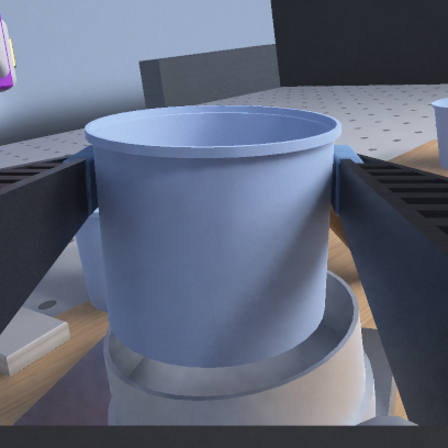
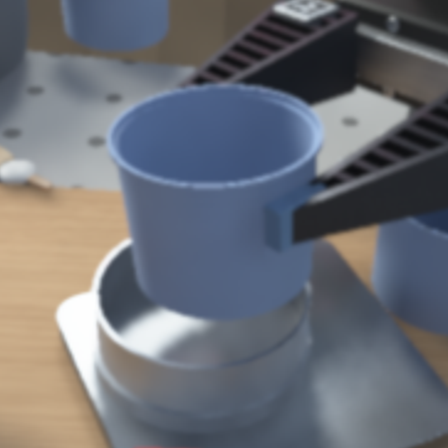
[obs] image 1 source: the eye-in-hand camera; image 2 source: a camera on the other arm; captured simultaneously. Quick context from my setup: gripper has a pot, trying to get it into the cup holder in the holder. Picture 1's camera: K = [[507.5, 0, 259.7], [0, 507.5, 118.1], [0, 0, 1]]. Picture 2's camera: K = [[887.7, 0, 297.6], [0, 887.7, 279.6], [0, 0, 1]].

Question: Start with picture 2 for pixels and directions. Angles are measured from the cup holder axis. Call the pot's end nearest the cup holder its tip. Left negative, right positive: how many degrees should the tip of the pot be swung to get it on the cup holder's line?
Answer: -4.5°
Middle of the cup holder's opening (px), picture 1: (232, 312)
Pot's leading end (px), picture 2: (224, 265)
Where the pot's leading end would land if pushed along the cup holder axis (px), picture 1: (221, 326)
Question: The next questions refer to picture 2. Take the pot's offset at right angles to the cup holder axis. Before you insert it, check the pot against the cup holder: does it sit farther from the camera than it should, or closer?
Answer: Farther
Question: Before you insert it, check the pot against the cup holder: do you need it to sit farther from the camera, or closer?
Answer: Closer
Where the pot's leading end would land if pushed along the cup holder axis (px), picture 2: (224, 282)
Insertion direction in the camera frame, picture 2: [-0.08, 0.74, 0.67]
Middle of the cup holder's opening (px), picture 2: (203, 288)
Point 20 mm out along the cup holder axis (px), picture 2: (203, 238)
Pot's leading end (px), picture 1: (218, 300)
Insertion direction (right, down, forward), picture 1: [0.12, 0.98, 0.15]
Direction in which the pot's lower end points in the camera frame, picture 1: [0.00, 0.99, 0.16]
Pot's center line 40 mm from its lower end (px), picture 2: (217, 150)
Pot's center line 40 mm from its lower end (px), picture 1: (216, 146)
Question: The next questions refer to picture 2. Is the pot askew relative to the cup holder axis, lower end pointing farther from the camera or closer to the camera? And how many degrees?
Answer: Closer, 5.2°
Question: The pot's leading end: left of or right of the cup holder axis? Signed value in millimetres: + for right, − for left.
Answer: 6.5
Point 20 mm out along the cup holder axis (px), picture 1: (222, 241)
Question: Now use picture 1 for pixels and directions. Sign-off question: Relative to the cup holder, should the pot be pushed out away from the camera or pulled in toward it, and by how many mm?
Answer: Out away from the camera, 6.3 mm
